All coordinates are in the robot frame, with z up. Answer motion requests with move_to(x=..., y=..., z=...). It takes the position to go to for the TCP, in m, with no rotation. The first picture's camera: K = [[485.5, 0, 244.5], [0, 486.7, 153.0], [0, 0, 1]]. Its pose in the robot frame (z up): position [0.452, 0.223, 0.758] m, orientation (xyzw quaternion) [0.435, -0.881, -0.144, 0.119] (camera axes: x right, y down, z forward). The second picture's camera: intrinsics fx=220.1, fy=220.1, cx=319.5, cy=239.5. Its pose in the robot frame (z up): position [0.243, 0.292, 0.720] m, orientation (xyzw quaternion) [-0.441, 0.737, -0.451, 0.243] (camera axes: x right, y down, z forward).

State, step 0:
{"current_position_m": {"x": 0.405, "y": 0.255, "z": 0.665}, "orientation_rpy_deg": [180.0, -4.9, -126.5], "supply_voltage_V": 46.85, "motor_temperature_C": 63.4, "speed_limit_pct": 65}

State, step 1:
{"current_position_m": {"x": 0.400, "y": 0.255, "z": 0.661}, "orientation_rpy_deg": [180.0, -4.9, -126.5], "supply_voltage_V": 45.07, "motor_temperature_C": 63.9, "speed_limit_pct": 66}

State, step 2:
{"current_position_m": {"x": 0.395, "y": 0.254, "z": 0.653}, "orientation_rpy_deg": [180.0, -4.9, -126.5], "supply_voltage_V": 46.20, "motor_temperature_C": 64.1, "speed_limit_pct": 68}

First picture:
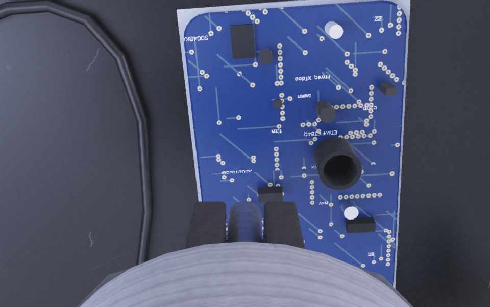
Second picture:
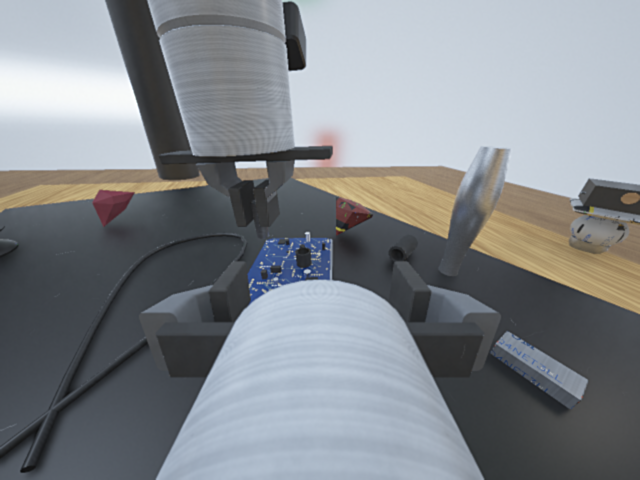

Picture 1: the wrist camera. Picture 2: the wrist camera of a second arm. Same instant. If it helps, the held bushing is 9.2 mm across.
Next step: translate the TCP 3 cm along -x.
move_to(x=0.365, y=0.254, z=0.653)
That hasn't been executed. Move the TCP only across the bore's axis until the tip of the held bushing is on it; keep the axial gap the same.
move_to(x=0.383, y=0.227, z=0.656)
